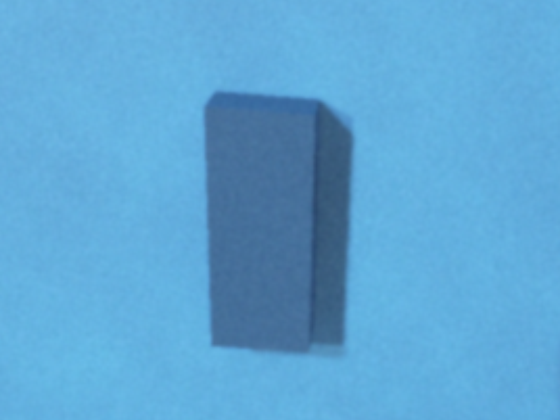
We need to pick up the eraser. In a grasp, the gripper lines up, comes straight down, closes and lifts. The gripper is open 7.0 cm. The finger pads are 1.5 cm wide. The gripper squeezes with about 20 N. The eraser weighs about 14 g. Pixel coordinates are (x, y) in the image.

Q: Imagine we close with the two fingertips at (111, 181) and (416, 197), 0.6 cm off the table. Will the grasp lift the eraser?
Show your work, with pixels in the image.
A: Way in: clear.
The fingers overlap it by 0.7 cm from their tips.
Width at the pads: 2.3 cm
Once gripped, the pads press on it head-on.
Weight: about 14 g
Center of mass: (263, 226), 0.9 cm horizontally from the middle of where it's gripped
The pads can hold that.
Answer: Yes.
